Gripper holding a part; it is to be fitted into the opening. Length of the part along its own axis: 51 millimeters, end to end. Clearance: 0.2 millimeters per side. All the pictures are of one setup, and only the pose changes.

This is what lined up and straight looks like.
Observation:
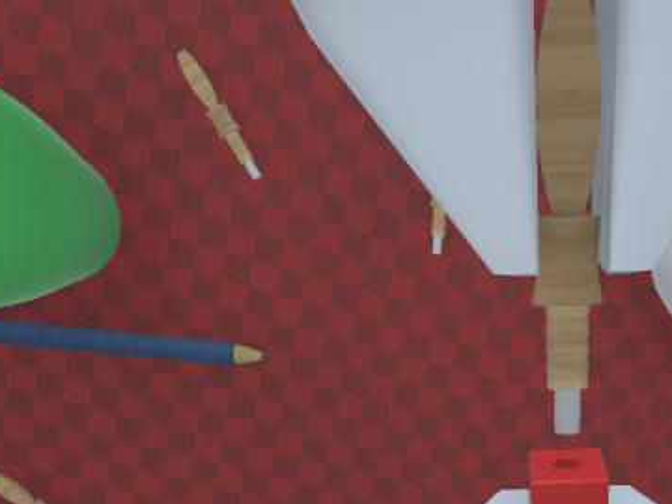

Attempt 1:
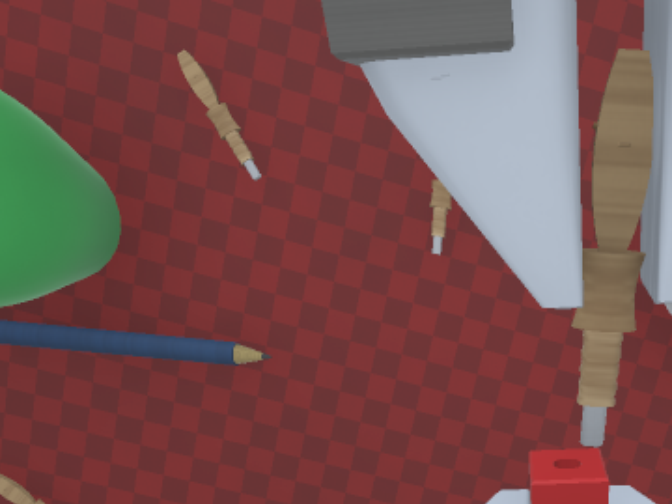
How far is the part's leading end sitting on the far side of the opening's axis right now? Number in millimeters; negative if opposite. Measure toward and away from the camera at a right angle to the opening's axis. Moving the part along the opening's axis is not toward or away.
6
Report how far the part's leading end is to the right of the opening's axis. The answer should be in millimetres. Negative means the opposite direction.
4
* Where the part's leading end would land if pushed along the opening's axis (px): (591, 444)
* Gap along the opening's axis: 0 mm

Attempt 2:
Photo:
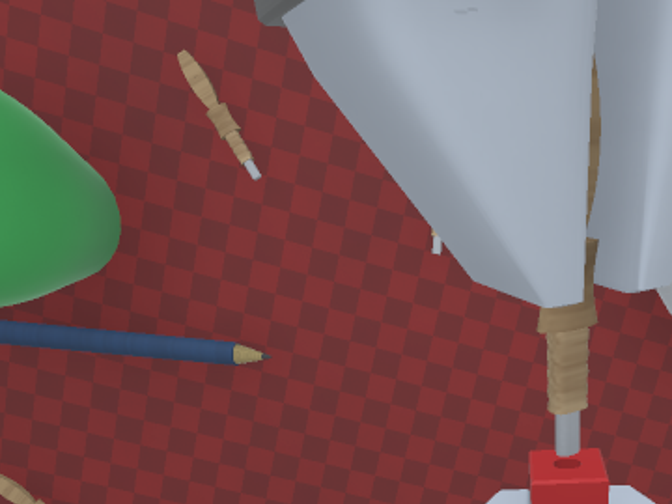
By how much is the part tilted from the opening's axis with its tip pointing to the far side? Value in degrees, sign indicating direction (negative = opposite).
0
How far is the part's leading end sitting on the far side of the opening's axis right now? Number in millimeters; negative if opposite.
-1
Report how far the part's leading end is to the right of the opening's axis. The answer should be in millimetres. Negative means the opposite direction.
0
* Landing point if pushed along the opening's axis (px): (567, 468)
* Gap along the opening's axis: 3 mm

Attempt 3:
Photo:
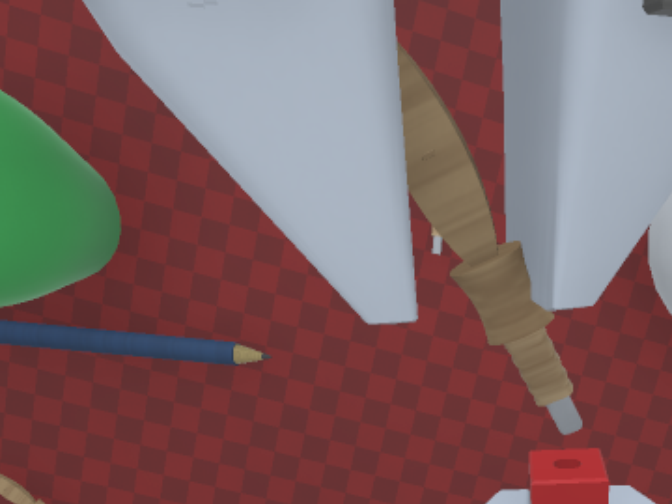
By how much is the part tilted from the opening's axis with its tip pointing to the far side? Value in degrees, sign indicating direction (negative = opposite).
18
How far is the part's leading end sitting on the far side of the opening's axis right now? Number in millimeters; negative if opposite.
2
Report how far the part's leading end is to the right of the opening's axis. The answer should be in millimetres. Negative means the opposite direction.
1
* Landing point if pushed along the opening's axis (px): (571, 456)
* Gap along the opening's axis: 5 mm

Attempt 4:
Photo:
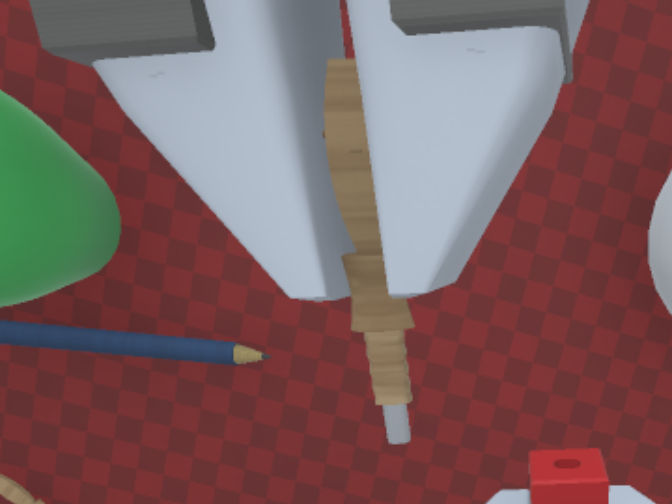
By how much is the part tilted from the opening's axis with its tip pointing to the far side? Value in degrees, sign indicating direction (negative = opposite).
0
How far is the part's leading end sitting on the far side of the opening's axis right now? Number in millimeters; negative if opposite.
11
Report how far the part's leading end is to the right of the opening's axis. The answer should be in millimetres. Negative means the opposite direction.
-25
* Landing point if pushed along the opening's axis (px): (399, 441)
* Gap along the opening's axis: 0 mm

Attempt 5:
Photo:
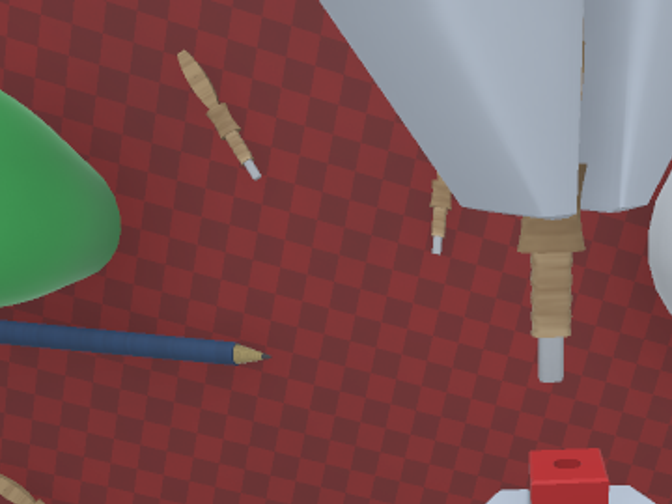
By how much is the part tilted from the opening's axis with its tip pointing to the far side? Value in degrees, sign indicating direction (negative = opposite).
1
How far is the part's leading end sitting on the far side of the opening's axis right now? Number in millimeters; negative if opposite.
6
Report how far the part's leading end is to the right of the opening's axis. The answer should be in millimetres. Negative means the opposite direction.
-2
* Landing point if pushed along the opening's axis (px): (551, 444)
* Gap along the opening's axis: 11 mm

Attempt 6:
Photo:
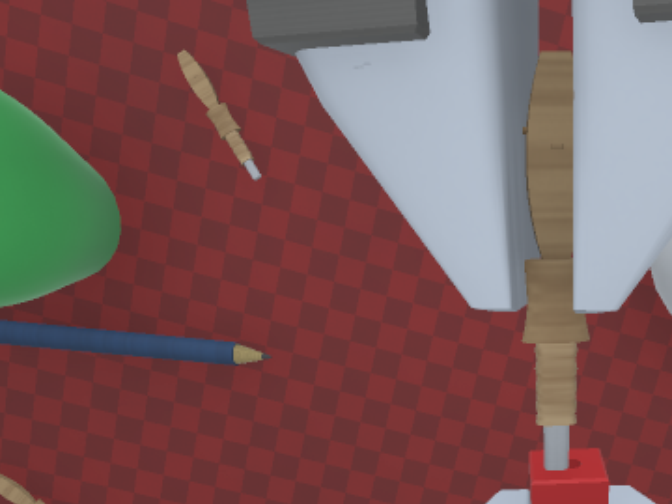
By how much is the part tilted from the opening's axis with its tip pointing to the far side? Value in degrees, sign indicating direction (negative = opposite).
-7
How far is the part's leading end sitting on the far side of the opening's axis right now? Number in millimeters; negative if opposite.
-2
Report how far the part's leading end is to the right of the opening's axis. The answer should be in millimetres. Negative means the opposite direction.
-2
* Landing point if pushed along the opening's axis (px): (556, 469)
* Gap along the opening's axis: 0 mm

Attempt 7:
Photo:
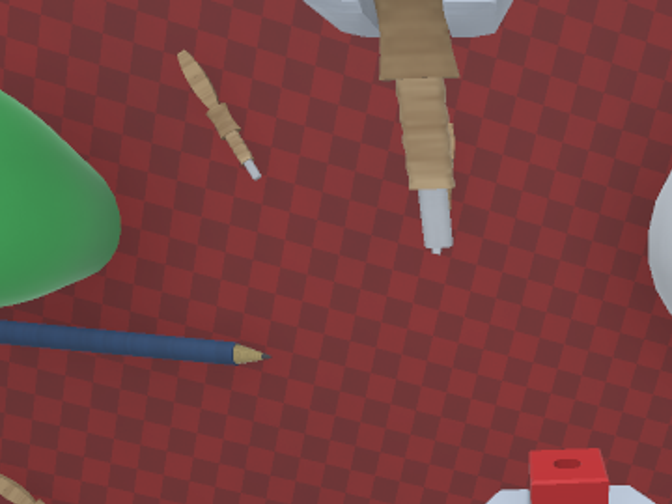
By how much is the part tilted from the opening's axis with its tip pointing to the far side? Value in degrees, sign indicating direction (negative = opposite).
2
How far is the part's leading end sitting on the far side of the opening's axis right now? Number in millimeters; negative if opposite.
5
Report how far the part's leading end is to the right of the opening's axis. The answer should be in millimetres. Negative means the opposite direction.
-16
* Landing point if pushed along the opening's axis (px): (458, 453)
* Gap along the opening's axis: 30 mm
